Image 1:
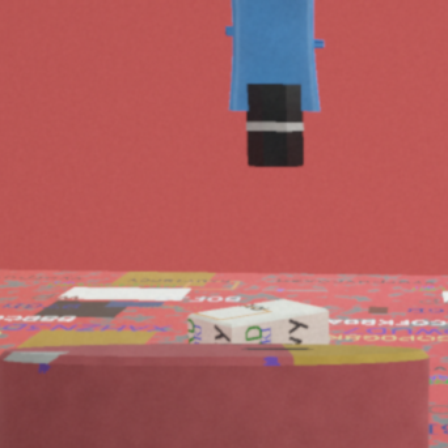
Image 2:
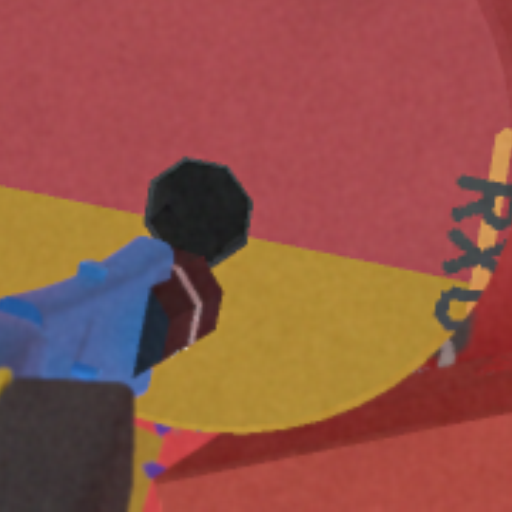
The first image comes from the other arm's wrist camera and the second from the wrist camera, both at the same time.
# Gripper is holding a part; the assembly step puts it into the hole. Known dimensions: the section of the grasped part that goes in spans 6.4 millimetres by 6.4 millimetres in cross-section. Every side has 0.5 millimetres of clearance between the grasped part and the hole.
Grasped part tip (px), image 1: [275, 166]
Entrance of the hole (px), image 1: [277, 348]
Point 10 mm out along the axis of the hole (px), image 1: [277, 260]
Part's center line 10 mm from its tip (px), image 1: [274, 77]
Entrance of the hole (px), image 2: [198, 212]
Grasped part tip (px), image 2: [177, 296]
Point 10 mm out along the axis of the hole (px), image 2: [166, 246]
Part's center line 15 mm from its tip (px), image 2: [80, 346]
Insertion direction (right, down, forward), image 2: [0.17, -0.08, 0.98]
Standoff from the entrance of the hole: 21.1 mm
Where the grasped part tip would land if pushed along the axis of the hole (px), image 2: [242, 219]
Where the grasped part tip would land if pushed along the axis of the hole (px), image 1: [274, 348]
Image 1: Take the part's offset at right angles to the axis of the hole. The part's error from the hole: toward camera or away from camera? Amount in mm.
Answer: Away from camera, 3.4 mm.
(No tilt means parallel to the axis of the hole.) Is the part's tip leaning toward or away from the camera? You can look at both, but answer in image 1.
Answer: It's leaning away from the camera.
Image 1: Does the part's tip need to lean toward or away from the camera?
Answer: It needs to lean toward the camera.
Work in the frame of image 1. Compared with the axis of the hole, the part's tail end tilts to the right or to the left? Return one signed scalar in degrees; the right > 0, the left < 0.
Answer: -1
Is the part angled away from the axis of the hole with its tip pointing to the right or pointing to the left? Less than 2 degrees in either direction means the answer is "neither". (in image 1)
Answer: neither
